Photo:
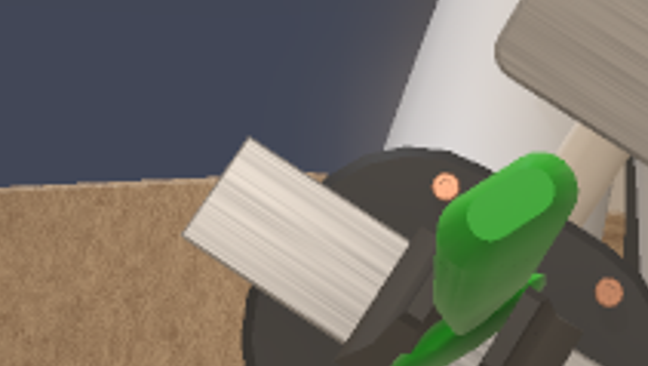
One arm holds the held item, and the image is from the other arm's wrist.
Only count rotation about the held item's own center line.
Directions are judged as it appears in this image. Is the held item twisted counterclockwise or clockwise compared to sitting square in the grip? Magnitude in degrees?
25 degrees clockwise

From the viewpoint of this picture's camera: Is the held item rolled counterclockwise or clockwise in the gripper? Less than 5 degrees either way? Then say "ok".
clockwise
